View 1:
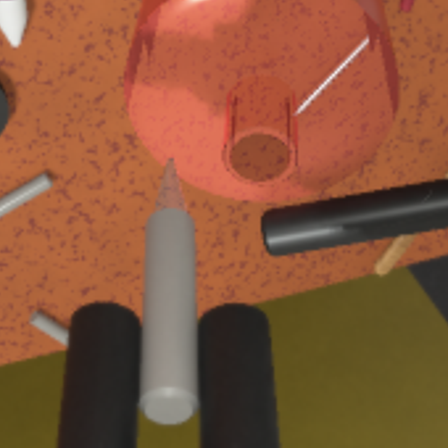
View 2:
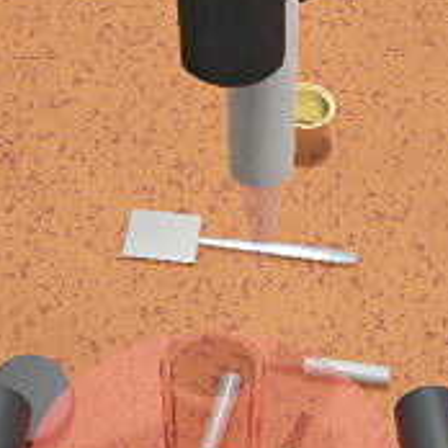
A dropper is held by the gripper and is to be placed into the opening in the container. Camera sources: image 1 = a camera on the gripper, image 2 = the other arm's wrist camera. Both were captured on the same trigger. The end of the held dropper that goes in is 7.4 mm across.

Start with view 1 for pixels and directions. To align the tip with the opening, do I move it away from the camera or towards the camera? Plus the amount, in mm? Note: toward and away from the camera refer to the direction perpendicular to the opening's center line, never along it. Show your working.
View 1: tip at x=170, y=160, opening at x=260, y=158
View 2: tip at x=260, y=267, opening at x=212, y=365
Let g be the gap along the axis, d the offset away from view 1's camera, and s the offset to the right in view 1
s ≈ -18.9 mm
In view 1 it looks 1.0 mm out along the axis: 0.6 g + 0.79 d + 0.06 s = 1.0
In view 2 it looks 7.9 mm across the axis (right is positive): -0.93 d - 0.36 s = 7.9
Solving: g = 5.1 mm, d = -1.2 mm
Answer: away, 1.2 mm
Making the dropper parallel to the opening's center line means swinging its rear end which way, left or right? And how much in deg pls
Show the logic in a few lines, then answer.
Tip at x=170, y=160
50 mm back along its center line: x=169, y=342
If it were straight, that would be at x=143, y=340
The difference has a component of 26.0 px right
At about 5.9 px/mm, that's 26.0 / 5.9 = 4.4 mm
Its rear end leans asin(4.4 / 50) = 5° that way, so its tip points left
Answer: left, 5°
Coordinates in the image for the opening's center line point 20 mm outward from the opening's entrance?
x=258, y=219
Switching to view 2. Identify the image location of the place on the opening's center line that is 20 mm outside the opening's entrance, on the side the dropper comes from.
x=212, y=265
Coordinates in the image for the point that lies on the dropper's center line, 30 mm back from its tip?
x=261, y=116
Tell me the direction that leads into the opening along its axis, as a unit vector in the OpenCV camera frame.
[0.00, 0.69, 0.73]
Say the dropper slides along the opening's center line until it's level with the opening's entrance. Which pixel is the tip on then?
x=259, y=290
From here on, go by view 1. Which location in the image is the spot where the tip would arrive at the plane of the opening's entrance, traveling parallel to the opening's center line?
x=172, y=145
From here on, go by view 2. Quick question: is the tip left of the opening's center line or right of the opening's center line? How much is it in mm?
right, 7.2 mm
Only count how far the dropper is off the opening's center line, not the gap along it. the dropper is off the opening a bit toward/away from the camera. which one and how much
away, 17.5 mm
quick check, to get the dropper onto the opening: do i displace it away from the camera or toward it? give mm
toward the camera, 17.5 mm
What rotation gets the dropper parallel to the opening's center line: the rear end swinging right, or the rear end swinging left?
right
